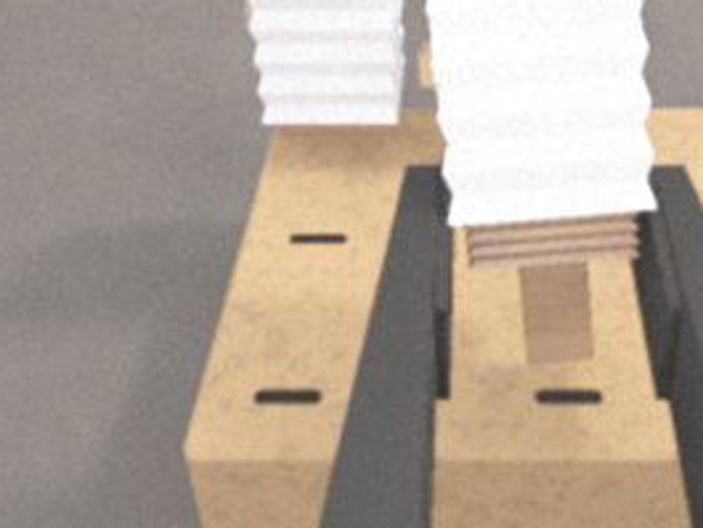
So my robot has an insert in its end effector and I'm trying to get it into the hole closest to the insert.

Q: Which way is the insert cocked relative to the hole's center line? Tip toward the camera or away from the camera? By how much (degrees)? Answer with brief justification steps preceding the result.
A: If it were straight, the insert would be seen about 44° from end-on
It's seen about 64° from end-on
Its tail end leans 64 - 44 = 20° away from the camera, so its tip points toward the camera
So: Toward, 20°

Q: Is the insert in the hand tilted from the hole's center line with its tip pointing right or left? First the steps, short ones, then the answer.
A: Tip at (560, 359)
50 mm back along its center line: (536, 47)
If it were straight, that would be at (578, 91)
The difference has a component of 48.2 px left
At about 7.2 px/mm, that's 48.2 / 7.2 = 6.7 mm
Its tail end leans asin(6.7 / 50) = 8° that way, so its tip points right
So: Right

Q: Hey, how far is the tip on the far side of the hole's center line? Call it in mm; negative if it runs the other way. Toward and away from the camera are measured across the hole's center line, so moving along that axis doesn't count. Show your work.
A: Tip at (560, 359), hole at (568, 396)
Gap along the axis ≈ 10.5 mm
Pushed straight in, it lands at (557, 404)
Its miss has a component of 8.7 px toward the camera
Scale that way ≈ 4.65 px/mm
Offset = 8.7 / 4.65 = 1.9 mm
So: -1.9

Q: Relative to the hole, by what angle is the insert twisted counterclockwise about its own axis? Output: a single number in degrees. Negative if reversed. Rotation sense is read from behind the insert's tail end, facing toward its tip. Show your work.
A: Across its tip, its midline runs from (528, 361) to (592, 357)
Matched to the hole, that would run from (528, 361) to (592, 357)
So it's rolled about 0°
So: 0

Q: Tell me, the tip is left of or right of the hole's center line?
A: Left

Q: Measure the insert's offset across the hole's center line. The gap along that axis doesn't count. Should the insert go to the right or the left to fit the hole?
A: It should go to the right.

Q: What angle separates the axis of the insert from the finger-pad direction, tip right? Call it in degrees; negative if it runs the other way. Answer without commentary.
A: 5
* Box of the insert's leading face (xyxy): [528, 354, 592, 364]
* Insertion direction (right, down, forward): [0.00, 0.82, 0.57]
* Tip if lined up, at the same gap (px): (572, 351)
